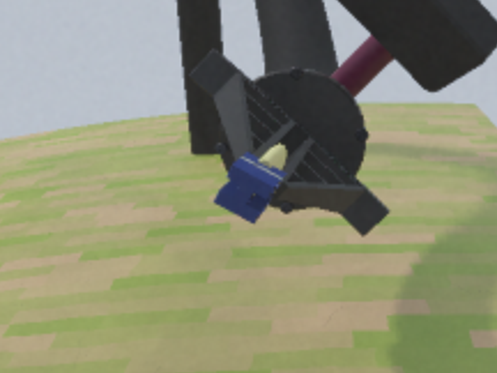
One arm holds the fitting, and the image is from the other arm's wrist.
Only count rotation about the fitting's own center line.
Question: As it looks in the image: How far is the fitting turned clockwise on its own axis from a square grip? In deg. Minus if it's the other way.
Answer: -14.6

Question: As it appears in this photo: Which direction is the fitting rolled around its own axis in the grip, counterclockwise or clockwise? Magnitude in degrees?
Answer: 14.6° counterclockwise

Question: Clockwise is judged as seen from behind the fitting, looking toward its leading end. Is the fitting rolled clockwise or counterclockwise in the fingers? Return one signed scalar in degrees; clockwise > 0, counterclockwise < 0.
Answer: 14.6

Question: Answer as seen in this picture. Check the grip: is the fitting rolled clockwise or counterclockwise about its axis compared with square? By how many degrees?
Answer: 14.6° counterclockwise
